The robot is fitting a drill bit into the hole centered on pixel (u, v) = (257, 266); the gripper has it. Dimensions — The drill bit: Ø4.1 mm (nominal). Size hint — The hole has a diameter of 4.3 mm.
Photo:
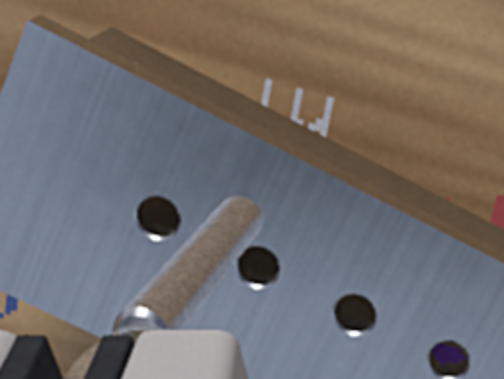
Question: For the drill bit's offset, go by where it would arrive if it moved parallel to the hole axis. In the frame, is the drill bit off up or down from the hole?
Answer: up
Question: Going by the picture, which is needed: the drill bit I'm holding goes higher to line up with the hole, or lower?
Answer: lower
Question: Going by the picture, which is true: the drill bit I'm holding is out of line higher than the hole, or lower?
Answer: higher
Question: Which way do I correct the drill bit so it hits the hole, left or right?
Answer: left
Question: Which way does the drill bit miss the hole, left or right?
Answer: right
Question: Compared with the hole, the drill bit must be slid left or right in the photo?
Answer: Left
